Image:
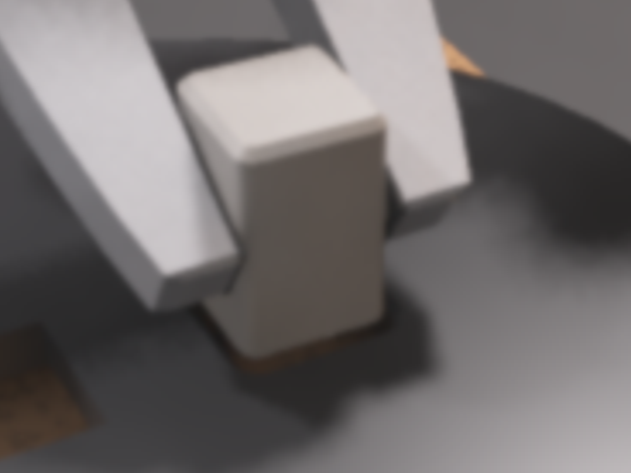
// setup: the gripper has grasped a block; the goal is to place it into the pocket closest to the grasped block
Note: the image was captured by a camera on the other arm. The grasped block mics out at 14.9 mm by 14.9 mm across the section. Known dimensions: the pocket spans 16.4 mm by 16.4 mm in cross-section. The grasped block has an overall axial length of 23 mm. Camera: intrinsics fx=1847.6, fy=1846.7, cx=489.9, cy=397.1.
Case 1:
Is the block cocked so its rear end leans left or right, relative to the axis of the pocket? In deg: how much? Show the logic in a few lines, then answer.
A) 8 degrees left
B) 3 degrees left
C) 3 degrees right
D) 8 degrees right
Tip at x=284, y=302
20 mm back along its center line: x=282, y=127
If it were straight, that would be at x=272, y=124
The difference has a component of 10.1 px right
At about 11.19 px/mm, that's 10.1 / 11.19 = 0.9 mm
Its rear end leans asin(0.9 / 20) = 3° that way, so its tip points left
Final answer: C
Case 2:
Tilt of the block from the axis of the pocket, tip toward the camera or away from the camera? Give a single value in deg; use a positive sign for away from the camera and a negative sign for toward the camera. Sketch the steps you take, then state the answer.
Tip at x=284, y=302
20 mm back along its center line: x=282, y=127
If it were straight, that would be at x=272, y=124
The difference has a component of 2.9 px toward the camera
At about 5.84 px/mm, that's 2.9 / 5.84 = 0.5 mm
Its rear end leans asin(0.5 / 20) = 1° that way, so its tip points away from the camera
Final answer: 1
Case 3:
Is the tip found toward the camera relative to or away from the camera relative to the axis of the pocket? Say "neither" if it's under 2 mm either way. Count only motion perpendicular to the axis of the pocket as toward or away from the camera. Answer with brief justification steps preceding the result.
Tip at x=284, y=302, pocket at x=288, y=301
Gap along the axis ≈ 0.6 mm
Pushed straight in, it lands at x=284, y=307
Its miss has a component of 6.3 px toward the camera
Scale that way ≈ 6.15 px/mm
Offset = 6.3 / 6.15 = 1.0 mm
Final answer: neither
